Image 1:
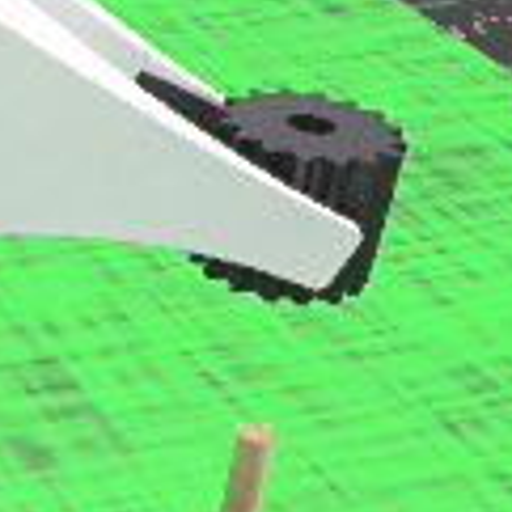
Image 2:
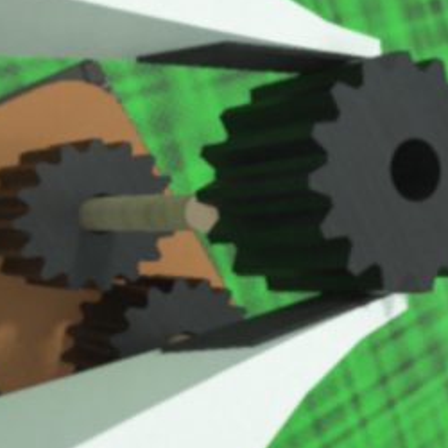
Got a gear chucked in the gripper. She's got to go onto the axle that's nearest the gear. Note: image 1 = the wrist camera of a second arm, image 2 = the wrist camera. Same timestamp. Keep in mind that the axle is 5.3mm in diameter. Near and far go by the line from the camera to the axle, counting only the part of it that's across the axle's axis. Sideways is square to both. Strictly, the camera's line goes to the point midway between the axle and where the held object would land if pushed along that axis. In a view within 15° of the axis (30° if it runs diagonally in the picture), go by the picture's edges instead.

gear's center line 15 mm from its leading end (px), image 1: (300, 165)
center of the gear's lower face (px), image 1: (276, 262)
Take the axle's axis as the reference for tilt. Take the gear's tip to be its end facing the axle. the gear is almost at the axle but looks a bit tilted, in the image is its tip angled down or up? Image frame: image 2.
its tip is angled down.
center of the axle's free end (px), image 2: (204, 211)
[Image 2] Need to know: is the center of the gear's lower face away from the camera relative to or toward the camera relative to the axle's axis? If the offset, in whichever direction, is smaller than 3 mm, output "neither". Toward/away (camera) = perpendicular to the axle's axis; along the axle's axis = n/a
neither
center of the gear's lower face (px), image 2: (300, 184)
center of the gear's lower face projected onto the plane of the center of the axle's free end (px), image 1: (243, 419)
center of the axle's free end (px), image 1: (255, 431)
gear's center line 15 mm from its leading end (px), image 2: (379, 174)
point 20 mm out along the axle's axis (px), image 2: (279, 210)
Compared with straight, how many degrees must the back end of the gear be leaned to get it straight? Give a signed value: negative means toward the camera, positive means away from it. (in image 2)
-3°
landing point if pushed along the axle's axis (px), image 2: (196, 190)
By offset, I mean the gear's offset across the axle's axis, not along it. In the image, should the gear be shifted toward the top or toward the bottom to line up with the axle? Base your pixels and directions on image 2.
Toward the bottom
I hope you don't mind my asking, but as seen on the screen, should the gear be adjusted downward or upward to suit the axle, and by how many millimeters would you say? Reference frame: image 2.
Downward, 3.0 mm
